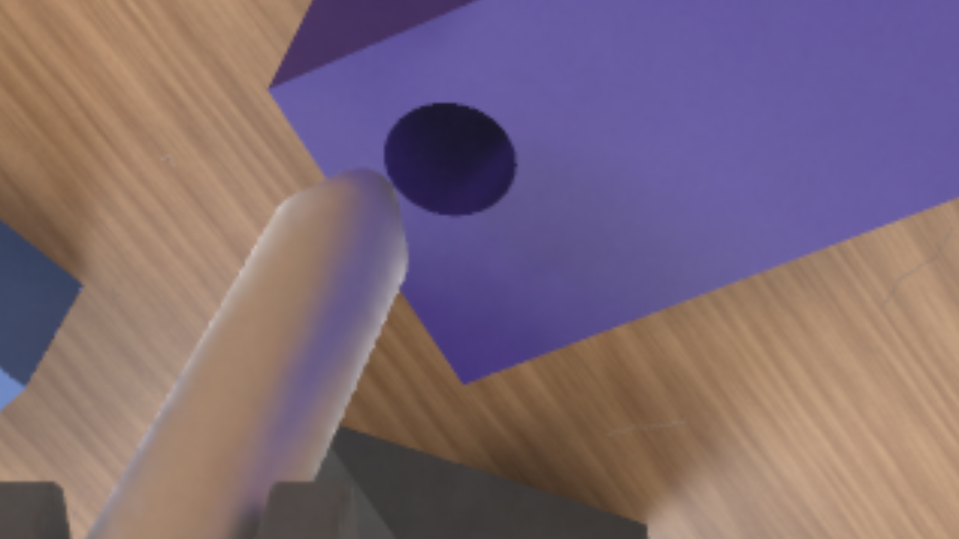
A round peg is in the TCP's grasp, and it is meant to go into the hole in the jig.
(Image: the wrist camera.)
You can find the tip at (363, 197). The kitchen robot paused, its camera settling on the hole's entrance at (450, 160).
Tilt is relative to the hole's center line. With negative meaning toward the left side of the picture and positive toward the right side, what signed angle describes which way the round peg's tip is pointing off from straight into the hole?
+5°
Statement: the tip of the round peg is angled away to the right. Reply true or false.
true
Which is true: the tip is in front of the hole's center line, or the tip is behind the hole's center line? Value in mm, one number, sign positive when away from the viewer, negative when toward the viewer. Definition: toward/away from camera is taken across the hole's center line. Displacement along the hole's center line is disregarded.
-0.7
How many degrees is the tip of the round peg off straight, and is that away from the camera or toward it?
2°, toward the camera
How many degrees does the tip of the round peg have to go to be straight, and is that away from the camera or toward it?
2°, away from the camera
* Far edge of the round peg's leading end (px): (355, 223)
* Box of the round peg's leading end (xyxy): [329, 167, 397, 226]
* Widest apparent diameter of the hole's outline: 134 px
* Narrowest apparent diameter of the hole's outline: 111 px
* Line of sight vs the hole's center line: 35 deg
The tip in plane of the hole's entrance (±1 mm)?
No
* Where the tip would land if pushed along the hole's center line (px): (386, 134)
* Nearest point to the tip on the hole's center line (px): (430, 224)
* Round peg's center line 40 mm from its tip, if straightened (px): (249, 508)
